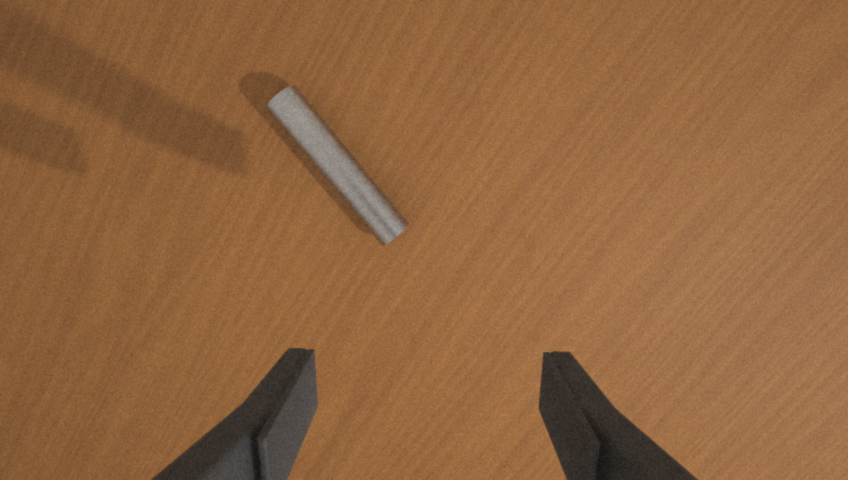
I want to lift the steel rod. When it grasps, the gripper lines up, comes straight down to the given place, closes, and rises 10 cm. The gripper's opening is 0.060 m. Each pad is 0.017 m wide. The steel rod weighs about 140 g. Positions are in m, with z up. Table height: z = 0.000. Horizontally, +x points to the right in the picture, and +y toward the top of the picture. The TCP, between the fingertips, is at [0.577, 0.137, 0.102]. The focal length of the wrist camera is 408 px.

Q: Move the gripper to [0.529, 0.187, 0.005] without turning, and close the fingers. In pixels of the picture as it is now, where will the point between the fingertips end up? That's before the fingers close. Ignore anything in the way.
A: [326, 167]

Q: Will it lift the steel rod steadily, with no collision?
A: Yes.

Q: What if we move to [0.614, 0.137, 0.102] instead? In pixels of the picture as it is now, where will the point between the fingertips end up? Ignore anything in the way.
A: [563, 380]
